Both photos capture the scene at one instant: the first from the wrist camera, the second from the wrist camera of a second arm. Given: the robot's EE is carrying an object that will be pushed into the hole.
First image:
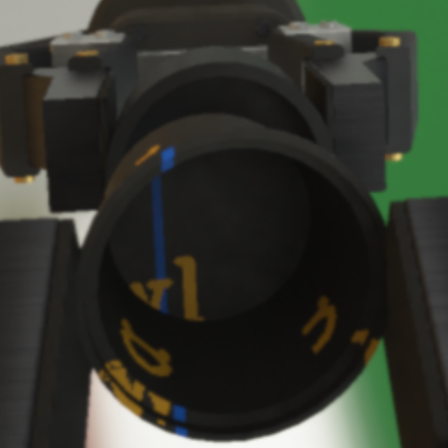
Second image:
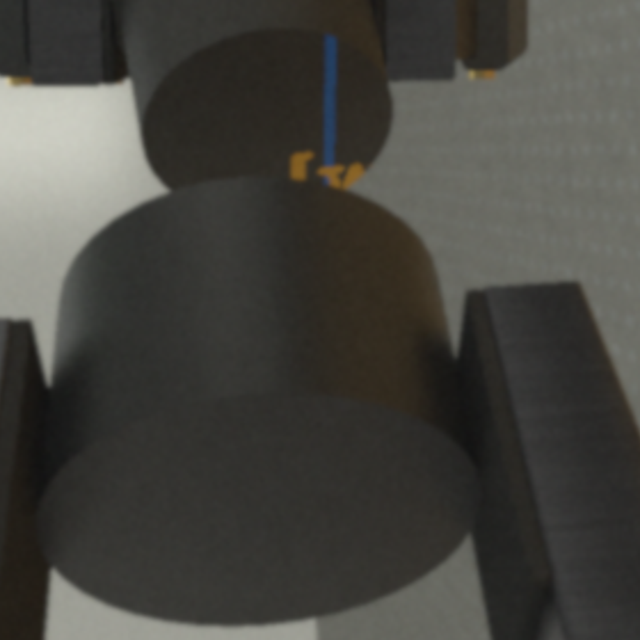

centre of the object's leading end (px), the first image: (210, 220)
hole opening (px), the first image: (222, 175)
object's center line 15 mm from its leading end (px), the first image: (224, 252)
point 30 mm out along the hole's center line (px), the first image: (233, 226)
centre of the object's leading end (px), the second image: (269, 129)
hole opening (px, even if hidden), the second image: (252, 310)
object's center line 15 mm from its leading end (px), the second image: (254, 52)
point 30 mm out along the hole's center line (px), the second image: (242, 118)
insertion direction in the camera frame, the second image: [0.10, 0.65, -0.75]
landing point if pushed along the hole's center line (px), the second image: (282, 306)
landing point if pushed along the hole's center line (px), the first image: (204, 174)
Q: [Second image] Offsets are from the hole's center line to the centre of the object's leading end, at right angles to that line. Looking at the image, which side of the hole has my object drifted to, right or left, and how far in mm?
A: Right, 3.1 mm
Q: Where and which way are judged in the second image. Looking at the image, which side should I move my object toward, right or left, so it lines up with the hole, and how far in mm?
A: Left, 3.1 mm
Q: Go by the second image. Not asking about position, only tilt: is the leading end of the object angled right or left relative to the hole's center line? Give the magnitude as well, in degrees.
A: 4.7° right
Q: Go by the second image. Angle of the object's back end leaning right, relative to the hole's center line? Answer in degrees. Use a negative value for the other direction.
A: -4.7
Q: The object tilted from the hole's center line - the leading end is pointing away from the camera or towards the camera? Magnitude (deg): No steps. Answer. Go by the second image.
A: 0.2° away
